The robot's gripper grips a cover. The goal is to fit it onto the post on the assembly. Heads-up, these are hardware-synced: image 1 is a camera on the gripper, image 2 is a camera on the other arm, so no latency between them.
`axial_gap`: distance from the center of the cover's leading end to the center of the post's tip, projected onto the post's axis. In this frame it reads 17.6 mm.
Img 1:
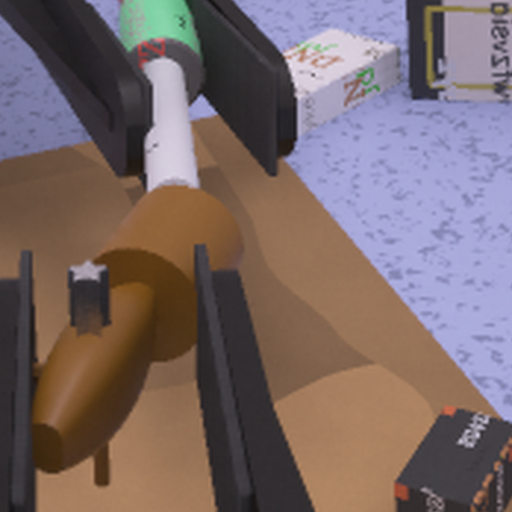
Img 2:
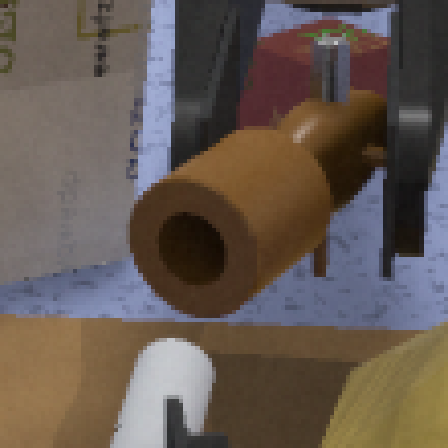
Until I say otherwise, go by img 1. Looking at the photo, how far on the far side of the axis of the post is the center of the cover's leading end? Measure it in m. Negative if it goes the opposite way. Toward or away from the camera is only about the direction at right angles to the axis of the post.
-0.0037
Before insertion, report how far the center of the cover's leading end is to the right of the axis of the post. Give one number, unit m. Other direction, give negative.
0.0010
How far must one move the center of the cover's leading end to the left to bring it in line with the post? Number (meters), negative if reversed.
0.0010
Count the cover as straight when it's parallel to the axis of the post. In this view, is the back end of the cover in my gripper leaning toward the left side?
Yes
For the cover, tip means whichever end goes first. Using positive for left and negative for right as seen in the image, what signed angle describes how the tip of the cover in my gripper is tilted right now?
-22°
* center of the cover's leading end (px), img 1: [186, 237]
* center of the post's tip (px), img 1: [174, 202]
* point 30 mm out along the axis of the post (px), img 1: [185, 316]
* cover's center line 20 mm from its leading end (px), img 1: [128, 324]
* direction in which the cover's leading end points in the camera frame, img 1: [0.38, -0.35, 0.85]
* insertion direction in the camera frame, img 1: [0.02, -0.32, 0.95]
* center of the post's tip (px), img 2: [174, 373]
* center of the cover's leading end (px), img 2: [191, 249]
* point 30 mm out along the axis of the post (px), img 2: [214, 228]
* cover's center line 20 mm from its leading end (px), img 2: [284, 183]
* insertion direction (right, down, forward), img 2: [-0.22, 0.39, -0.89]
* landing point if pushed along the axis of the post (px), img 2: [165, 336]
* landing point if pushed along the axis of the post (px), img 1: [179, 177]
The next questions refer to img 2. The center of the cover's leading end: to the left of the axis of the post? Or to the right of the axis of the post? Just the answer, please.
left
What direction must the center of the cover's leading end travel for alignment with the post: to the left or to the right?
right
